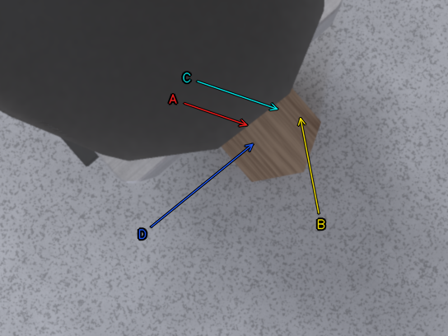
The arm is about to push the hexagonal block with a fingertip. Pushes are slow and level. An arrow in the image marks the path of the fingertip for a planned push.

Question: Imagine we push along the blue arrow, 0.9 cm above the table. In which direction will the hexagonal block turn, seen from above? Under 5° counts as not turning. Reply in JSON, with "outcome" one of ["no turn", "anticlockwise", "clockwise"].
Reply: {"outcome": "no turn"}
